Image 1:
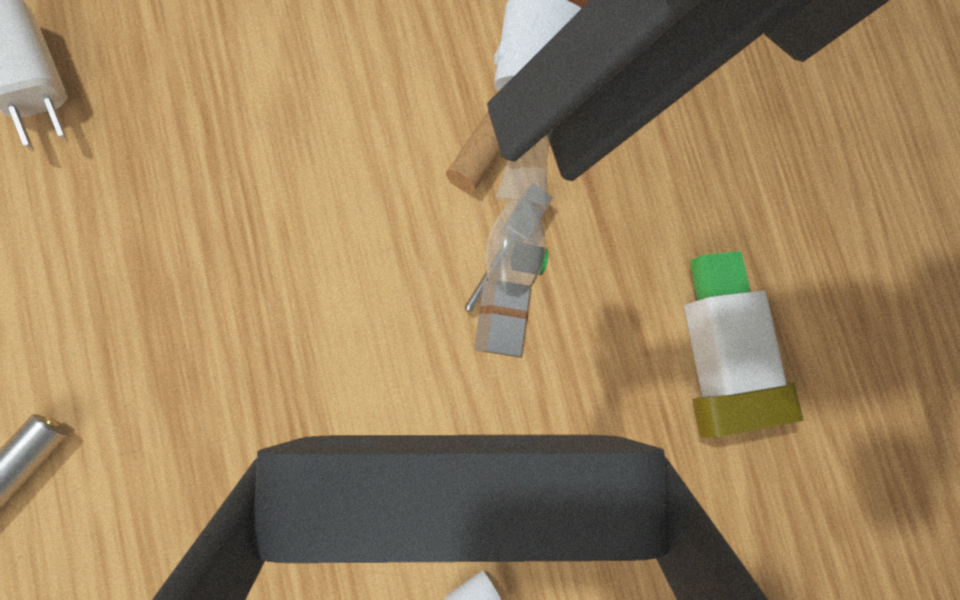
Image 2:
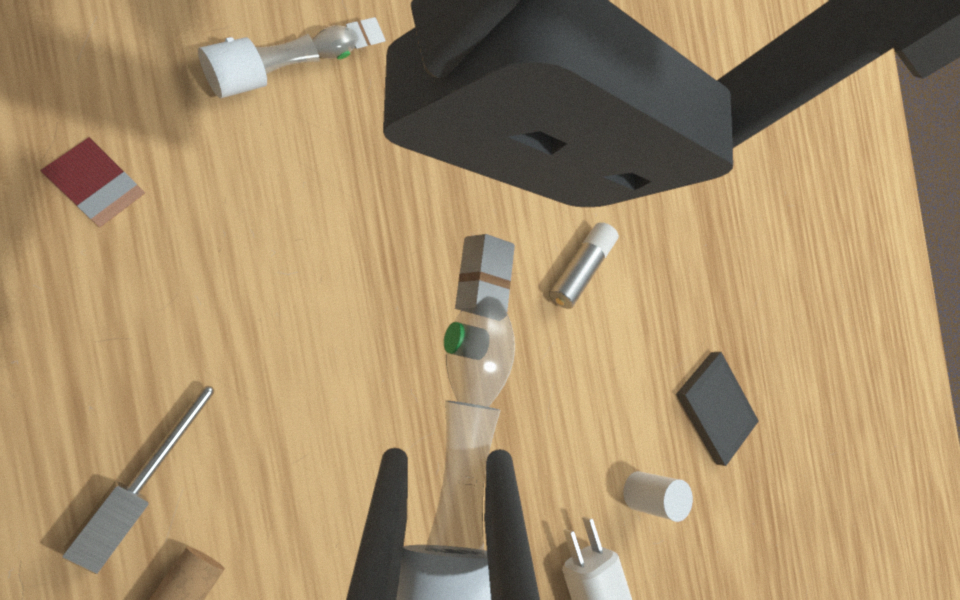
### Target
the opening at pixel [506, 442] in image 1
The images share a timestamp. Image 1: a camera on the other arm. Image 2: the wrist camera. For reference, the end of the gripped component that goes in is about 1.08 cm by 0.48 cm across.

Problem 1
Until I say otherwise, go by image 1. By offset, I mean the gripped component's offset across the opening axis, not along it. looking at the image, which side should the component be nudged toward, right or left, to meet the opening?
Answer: right

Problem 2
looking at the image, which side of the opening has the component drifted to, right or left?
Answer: left

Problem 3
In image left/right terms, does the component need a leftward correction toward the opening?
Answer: No

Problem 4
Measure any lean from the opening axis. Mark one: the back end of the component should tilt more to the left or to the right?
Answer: left

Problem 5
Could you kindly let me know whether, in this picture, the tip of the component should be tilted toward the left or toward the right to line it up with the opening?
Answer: The tip should be tilted toward the right.

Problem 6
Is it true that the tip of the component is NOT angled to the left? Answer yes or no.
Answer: no

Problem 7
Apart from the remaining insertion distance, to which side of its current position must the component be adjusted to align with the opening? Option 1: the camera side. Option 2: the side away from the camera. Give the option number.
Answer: 1

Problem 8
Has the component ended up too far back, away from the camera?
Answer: Yes

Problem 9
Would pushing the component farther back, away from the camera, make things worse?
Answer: Yes
